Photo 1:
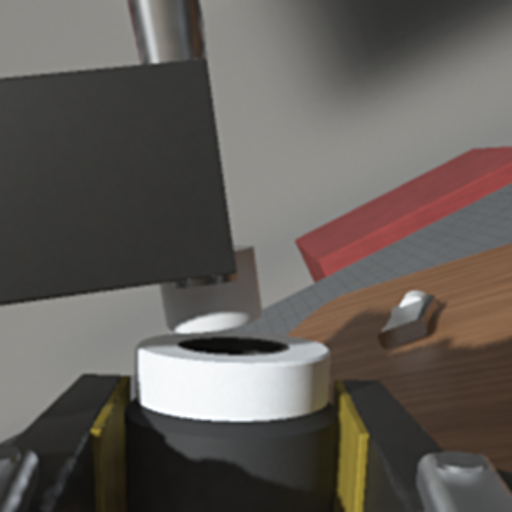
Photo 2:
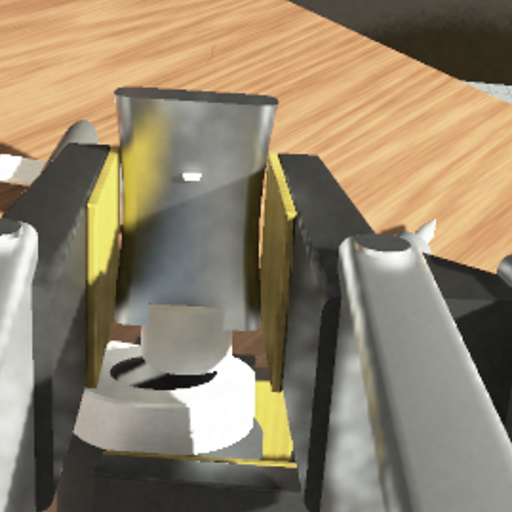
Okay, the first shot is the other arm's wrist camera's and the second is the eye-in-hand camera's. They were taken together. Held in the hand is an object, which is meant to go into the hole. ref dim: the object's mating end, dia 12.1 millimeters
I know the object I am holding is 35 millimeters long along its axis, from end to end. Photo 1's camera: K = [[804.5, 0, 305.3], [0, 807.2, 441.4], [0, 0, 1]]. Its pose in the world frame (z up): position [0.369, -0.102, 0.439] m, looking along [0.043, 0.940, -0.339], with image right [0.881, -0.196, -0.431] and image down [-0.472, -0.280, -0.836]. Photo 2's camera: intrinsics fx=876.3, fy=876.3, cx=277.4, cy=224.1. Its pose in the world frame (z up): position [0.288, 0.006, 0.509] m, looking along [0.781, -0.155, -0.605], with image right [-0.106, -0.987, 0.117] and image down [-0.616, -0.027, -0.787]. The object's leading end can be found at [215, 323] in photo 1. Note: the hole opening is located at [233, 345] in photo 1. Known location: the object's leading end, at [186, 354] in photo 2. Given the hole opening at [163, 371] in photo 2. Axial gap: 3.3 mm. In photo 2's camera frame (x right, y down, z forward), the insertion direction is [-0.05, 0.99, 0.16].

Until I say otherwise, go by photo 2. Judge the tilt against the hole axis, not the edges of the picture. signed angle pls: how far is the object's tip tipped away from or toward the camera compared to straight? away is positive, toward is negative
+9°
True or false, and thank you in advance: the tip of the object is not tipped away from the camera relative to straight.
False
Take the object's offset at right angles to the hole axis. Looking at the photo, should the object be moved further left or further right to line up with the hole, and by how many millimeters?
Further left, 2.9 mm
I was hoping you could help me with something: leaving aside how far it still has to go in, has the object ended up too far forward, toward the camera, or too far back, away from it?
forward
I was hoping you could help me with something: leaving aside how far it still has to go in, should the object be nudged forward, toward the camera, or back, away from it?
back
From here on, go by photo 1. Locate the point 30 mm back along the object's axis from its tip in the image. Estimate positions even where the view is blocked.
[175, 60]
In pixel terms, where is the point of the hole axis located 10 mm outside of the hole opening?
[235, 267]
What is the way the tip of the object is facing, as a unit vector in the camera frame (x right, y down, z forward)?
[0.12, 0.95, 0.30]
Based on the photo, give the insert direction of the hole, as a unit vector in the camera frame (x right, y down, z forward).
[-0.04, 0.96, 0.28]
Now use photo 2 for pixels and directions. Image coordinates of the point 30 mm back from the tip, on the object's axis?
[195, 135]
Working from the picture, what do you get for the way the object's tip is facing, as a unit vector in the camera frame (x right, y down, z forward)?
[-0.07, 0.95, 0.31]
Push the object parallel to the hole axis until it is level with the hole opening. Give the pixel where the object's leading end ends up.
[185, 378]
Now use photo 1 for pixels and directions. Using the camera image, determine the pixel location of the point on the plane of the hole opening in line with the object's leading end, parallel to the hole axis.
[214, 349]
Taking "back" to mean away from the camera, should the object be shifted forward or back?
back
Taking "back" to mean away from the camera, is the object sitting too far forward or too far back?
too far forward
